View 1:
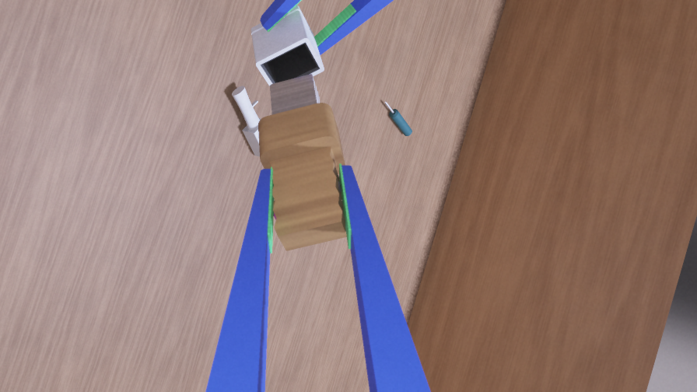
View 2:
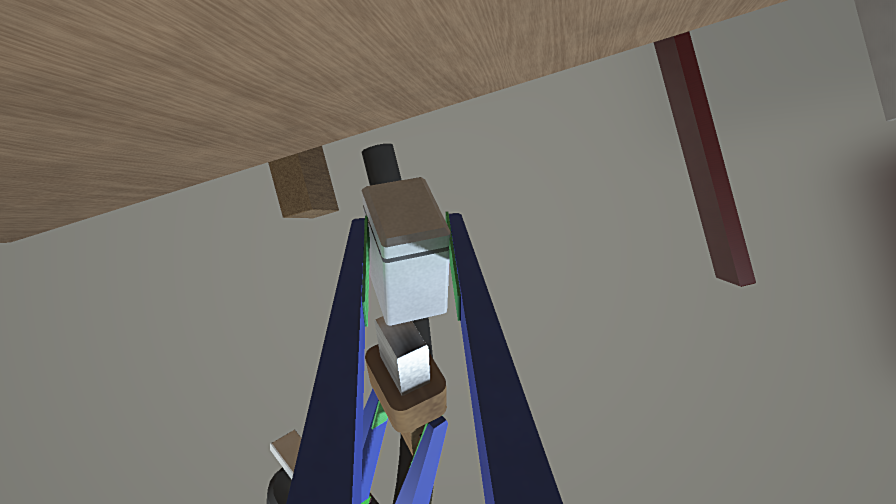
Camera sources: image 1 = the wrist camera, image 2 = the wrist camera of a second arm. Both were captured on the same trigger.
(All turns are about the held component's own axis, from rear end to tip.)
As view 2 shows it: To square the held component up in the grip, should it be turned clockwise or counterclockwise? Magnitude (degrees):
counterclockwise, 13 degrees
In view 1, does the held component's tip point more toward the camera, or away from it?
away
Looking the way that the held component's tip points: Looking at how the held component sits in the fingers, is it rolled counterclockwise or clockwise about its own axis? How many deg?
counterclockwise, 13 degrees
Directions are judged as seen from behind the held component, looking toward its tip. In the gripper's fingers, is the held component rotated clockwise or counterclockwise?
counterclockwise
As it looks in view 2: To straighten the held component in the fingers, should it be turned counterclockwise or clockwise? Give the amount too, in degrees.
counterclockwise, 13 degrees
